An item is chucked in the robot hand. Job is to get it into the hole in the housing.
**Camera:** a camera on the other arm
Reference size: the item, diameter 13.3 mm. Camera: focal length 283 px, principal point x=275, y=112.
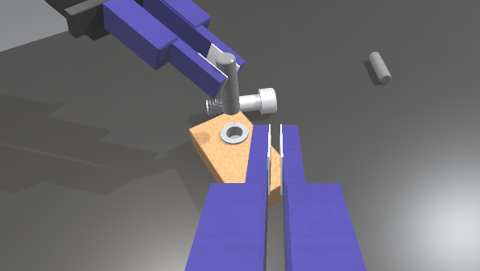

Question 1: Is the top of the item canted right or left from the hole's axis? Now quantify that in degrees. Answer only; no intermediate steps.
0.1 degrees left
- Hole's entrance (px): x=234, y=132
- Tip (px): x=231, y=110
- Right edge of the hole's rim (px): x=242, y=131
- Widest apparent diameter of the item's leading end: 14 px
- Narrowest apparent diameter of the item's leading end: 10 px
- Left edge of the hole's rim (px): x=226, y=133
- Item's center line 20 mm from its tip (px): x=229, y=90
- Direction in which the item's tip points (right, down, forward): [-0.02, 0.72, 0.69]
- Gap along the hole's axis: 21.9 mm
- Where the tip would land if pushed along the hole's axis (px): x=234, y=129
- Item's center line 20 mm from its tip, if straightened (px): x=229, y=90
